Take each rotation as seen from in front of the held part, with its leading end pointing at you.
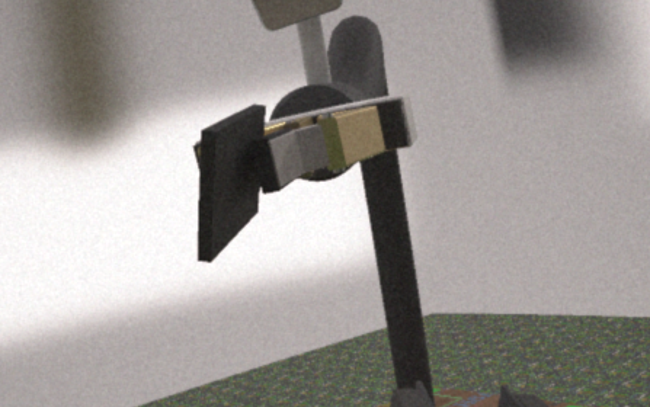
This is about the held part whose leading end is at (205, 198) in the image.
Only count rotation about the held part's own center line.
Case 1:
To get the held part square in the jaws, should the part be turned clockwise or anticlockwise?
Anticlockwise
